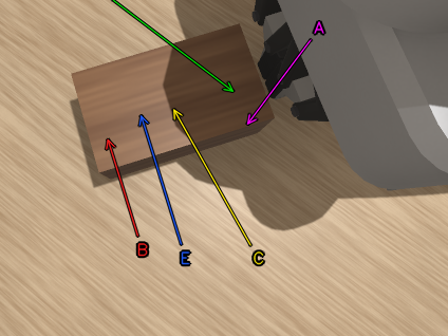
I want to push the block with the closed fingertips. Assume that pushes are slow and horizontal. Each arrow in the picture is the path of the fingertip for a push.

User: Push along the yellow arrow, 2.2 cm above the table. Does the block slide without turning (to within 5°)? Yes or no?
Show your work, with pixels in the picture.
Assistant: The push goes from [250, 245] to [174, 109].
In the picture, it goes mostly up.
The center of mass is at [171, 105].
The push's line passes through the center of mass.
Pushing up, through the center of mass, slides it with almost no turn.
Answer: Yes
